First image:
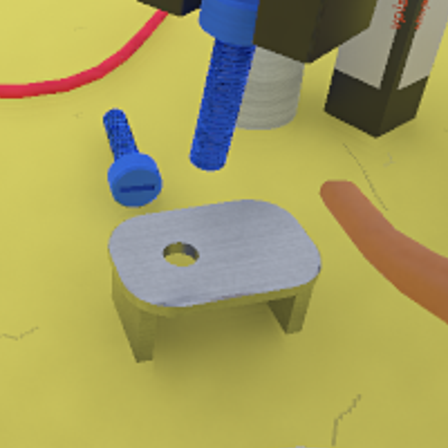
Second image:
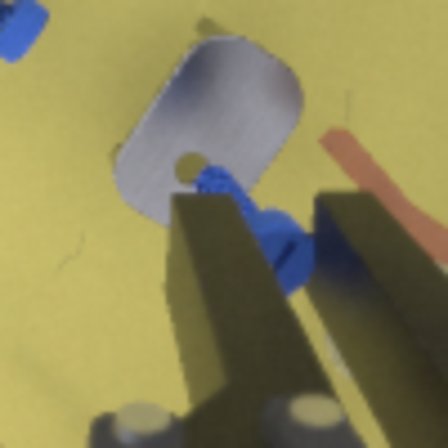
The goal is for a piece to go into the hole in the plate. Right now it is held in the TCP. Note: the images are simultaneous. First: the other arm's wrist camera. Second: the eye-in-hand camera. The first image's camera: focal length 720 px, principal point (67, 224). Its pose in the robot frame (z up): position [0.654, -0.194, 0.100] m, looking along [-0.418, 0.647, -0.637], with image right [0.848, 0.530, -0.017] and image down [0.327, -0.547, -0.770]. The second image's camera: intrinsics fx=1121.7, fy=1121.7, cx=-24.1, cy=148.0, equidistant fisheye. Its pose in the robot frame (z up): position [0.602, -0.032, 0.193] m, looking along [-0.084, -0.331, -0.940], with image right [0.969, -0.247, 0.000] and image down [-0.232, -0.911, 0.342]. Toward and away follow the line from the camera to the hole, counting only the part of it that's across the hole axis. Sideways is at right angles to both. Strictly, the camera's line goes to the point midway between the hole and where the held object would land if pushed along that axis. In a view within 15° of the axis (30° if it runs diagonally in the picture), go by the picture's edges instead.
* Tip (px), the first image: (207, 160)
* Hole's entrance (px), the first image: (180, 254)
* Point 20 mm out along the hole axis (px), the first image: (191, 157)
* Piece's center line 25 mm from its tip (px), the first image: (241, 16)
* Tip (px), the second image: (213, 182)
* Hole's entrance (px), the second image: (192, 169)
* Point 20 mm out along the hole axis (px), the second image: (214, 216)
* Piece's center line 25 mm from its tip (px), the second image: (267, 251)
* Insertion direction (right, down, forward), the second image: [0.00, -0.34, 0.94]
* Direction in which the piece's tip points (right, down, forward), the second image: [-0.10, -0.34, 0.93]
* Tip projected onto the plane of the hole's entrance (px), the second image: (193, 144)
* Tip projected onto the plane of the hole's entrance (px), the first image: (196, 241)

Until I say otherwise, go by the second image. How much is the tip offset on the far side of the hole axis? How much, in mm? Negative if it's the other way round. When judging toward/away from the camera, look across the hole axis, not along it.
-3.9

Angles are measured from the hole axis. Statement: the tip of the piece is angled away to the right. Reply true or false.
false

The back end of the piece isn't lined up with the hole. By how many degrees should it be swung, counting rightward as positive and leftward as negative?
-5°
